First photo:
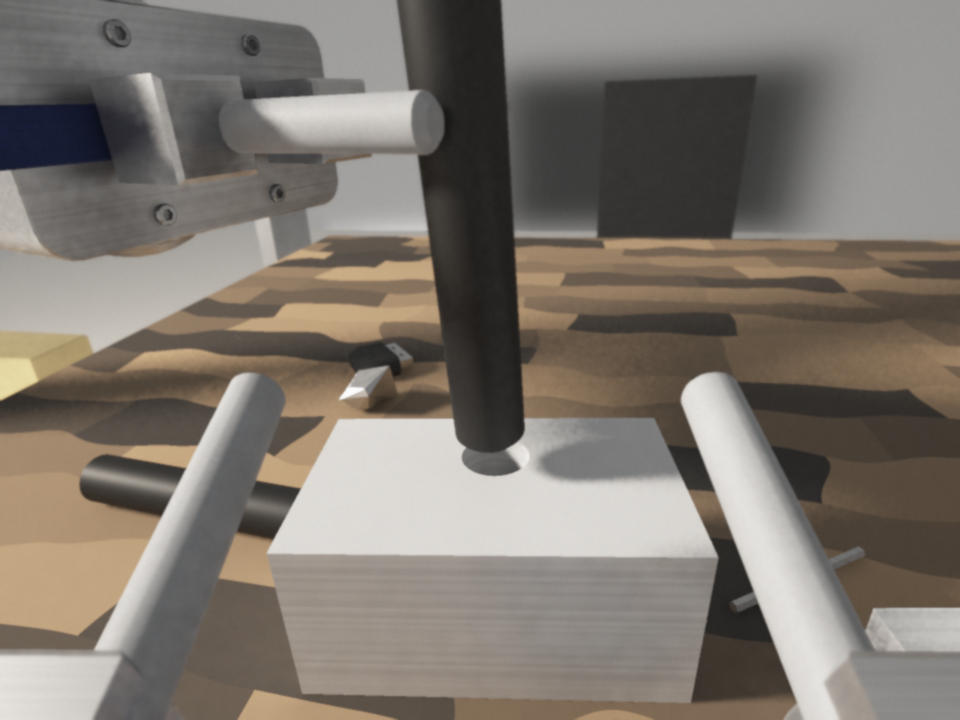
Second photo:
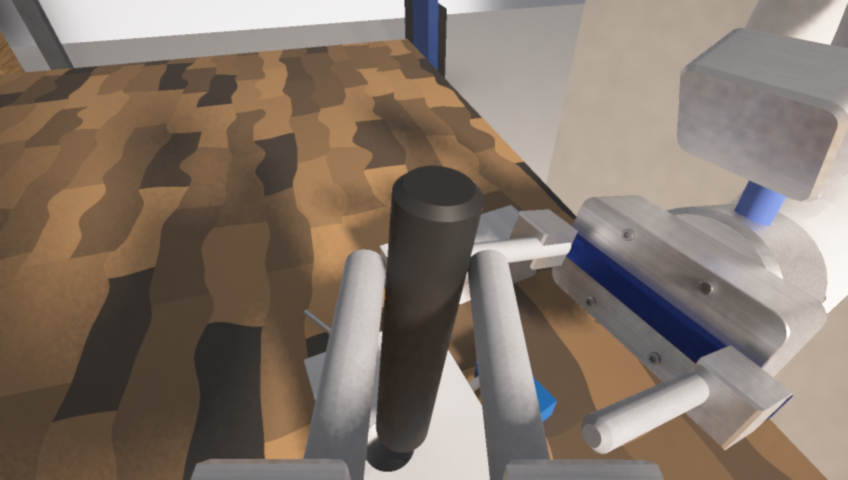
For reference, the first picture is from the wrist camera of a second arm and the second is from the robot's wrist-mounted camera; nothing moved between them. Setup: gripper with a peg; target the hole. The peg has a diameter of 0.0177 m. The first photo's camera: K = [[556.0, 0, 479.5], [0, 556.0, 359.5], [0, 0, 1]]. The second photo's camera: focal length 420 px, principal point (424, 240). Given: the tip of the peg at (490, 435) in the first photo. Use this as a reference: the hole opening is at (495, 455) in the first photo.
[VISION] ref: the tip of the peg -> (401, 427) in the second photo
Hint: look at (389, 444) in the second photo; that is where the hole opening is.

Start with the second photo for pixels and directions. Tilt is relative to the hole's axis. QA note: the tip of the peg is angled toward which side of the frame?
Left
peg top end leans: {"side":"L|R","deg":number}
{"side":"R","deg":6}
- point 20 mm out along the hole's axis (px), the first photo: (493, 389)
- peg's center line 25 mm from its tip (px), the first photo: (482, 349)
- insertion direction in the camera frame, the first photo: [0.03, 0.91, 0.42]
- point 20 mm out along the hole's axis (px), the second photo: (385, 415)
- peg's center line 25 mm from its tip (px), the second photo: (407, 388)
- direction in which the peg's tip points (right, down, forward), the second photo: [-0.11, 0.76, 0.64]
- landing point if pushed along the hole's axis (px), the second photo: (402, 440)
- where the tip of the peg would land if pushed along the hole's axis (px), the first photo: (491, 466)
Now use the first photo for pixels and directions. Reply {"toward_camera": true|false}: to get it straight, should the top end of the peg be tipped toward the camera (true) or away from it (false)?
{"toward_camera": false}
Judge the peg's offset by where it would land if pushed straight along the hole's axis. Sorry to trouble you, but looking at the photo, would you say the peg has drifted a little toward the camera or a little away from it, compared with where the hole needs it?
toward
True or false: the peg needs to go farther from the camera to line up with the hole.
True
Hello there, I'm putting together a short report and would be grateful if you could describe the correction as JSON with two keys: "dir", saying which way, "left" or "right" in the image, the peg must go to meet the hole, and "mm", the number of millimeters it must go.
{"dir": "right", "mm": 1.1}
